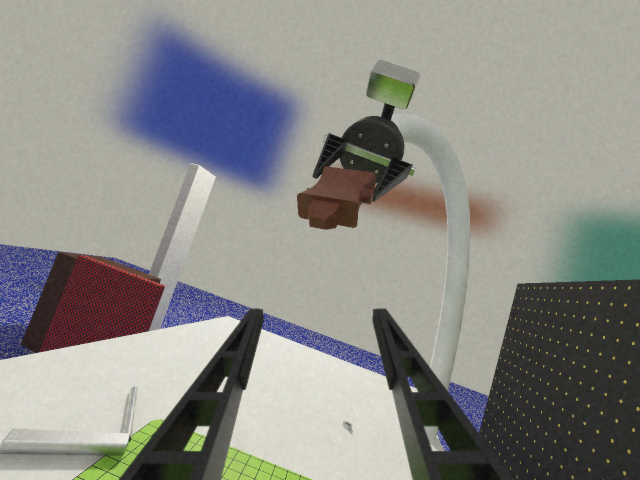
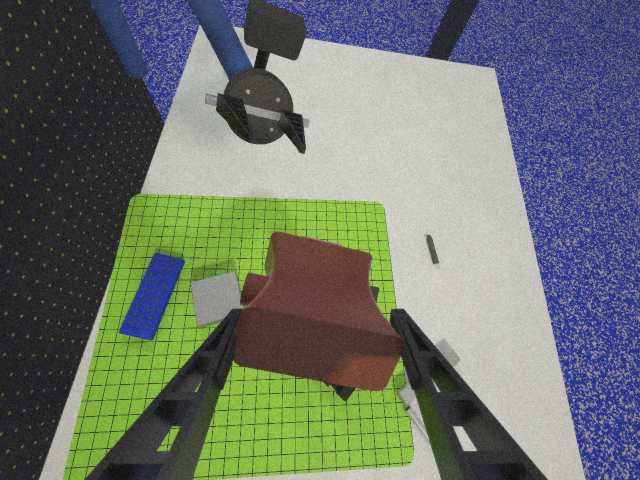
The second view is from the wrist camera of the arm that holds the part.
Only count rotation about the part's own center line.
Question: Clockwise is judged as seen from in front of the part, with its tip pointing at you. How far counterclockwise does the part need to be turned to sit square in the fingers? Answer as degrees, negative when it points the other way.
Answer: -15
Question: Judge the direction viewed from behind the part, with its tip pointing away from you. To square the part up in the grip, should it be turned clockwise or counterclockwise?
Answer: Counterclockwise
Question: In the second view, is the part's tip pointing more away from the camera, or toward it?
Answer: Away
